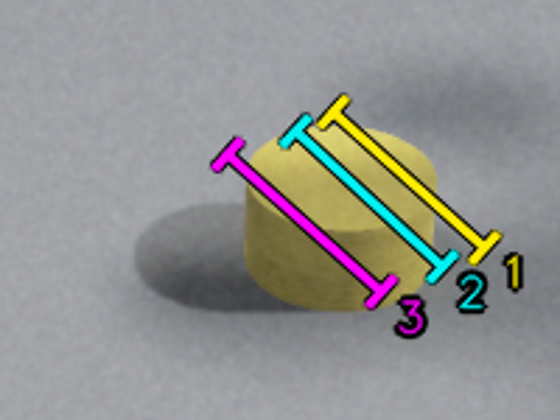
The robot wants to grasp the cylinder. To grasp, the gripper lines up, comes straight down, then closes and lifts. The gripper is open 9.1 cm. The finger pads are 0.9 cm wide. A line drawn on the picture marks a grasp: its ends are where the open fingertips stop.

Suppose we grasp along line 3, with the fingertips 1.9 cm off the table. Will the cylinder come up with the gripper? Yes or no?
Yes
